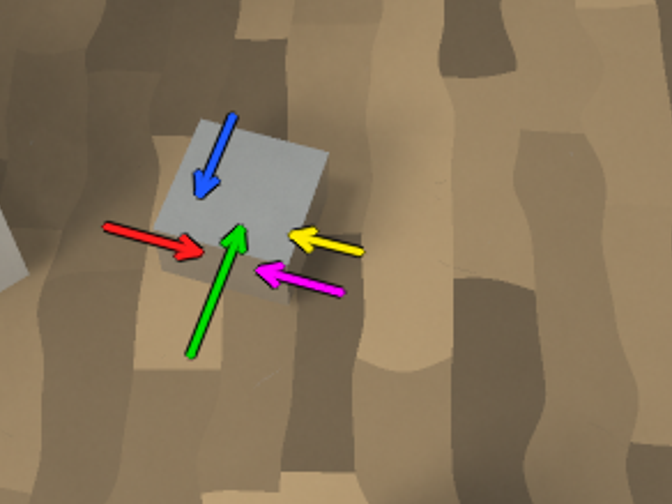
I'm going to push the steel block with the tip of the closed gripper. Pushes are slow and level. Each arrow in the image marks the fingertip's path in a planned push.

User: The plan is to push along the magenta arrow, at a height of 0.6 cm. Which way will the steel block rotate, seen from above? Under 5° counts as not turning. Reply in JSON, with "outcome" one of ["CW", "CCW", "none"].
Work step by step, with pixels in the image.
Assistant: The push goes from (340, 292) to (260, 270).
In the image, it goes mostly left.
The center of mass is at (244, 212). Projected to the push's height, it's at (245, 223).
The push's line passes below the center of mass.
Pushing left, below the center of mass, turns it clockwise.
Answer: {"outcome": "CW"}
